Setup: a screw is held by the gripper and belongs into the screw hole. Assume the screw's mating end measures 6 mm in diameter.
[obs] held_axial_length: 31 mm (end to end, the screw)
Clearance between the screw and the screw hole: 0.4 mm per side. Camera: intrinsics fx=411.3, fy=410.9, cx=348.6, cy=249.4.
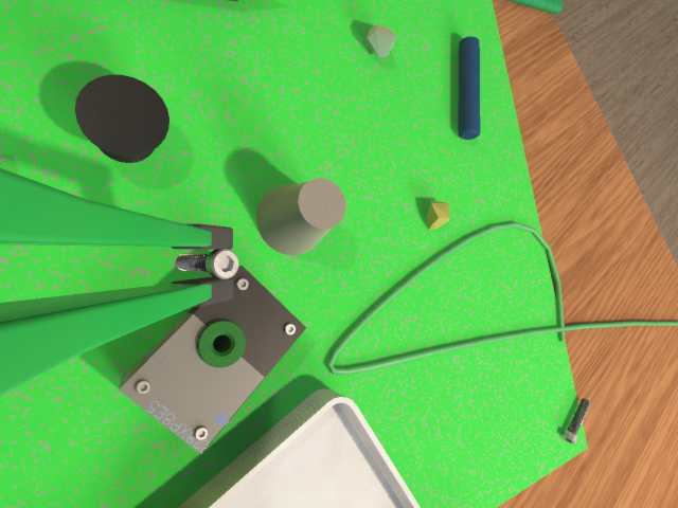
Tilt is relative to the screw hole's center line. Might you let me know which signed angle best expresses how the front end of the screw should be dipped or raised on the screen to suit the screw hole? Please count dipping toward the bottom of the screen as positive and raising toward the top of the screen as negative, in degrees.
+5°
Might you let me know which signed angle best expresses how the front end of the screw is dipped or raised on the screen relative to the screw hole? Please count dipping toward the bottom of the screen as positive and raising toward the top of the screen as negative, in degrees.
-5°
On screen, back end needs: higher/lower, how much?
Higher, 5°
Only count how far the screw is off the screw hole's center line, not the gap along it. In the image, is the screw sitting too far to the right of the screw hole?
No
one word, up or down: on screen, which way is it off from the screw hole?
up
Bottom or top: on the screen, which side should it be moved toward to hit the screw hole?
bottom
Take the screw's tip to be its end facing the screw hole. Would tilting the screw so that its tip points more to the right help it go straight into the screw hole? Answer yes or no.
yes
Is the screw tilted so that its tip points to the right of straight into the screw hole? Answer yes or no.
no
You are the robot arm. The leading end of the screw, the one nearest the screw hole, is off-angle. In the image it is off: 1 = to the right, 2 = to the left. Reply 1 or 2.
2
